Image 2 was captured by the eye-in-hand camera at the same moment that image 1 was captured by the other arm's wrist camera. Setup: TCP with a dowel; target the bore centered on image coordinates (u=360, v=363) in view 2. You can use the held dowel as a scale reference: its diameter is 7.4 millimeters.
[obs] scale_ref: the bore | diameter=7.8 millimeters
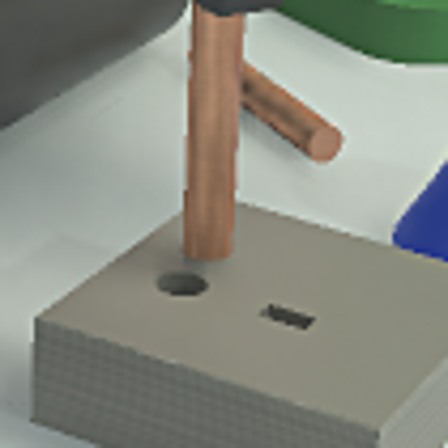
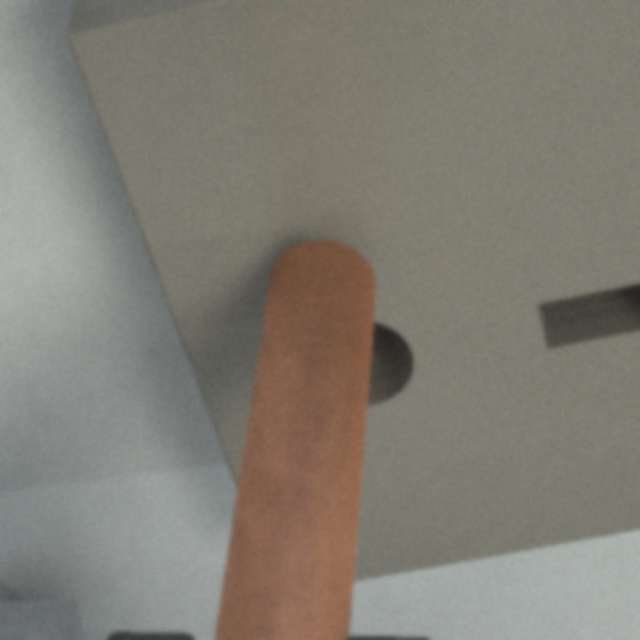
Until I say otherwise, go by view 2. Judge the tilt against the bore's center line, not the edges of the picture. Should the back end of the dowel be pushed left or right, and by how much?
Right, 3°
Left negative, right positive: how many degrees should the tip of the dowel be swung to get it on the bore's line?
-3°
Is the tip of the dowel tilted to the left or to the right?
The tip is tilted to the right.
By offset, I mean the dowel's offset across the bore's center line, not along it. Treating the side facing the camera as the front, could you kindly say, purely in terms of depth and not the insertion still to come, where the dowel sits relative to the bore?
In front of it
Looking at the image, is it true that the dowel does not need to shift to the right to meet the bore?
No
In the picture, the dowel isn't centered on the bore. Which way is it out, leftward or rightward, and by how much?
Leftward, 3 mm
